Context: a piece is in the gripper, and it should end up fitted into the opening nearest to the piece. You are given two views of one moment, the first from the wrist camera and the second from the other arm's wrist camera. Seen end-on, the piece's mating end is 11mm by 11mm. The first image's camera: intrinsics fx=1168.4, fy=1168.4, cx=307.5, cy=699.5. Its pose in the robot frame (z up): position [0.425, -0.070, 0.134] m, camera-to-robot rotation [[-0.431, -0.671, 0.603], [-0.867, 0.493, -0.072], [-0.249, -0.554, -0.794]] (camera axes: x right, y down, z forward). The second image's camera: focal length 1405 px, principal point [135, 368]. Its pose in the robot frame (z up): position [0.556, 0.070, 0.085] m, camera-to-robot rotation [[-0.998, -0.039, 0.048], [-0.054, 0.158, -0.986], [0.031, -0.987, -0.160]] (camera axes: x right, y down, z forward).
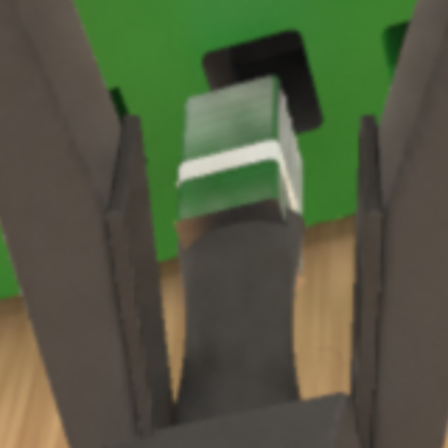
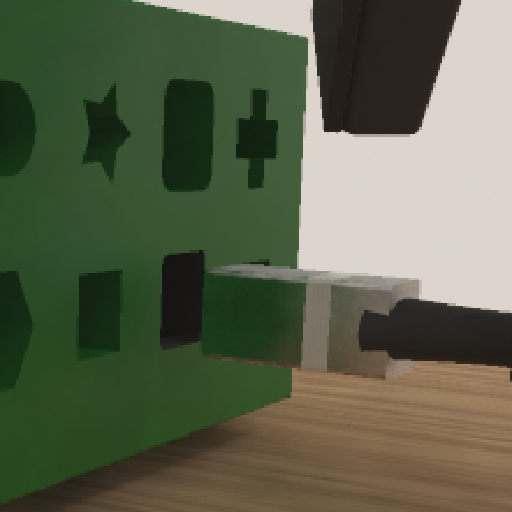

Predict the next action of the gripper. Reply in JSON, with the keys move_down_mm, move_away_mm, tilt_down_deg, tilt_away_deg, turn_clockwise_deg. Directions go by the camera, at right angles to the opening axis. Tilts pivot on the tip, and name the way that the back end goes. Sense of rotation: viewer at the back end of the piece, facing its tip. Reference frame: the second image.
{"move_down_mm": -0.8, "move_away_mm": 2.3, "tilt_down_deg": -1, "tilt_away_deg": 0, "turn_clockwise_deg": 0}
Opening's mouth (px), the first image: [263, 91]
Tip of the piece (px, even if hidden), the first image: [244, 130]
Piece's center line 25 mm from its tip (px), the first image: [240, 263]
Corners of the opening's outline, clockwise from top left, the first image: [198, 54], [300, 26], [325, 127], [230, 151]
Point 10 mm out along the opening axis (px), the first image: [262, 137]
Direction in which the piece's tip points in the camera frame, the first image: [-0.01, -0.82, 0.57]
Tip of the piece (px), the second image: [220, 309]
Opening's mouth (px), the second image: [183, 299]
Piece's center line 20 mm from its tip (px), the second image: [372, 325]
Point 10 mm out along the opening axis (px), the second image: [254, 305]
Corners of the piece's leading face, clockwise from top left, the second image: [204, 270], [239, 265], [235, 346], [199, 355]
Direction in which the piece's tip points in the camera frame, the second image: [-0.88, -0.11, 0.47]
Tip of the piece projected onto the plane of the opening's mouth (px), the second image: [174, 305]
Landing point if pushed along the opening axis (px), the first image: [245, 101]

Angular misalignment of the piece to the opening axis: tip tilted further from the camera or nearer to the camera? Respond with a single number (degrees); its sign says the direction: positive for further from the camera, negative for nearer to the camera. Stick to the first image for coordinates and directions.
-1
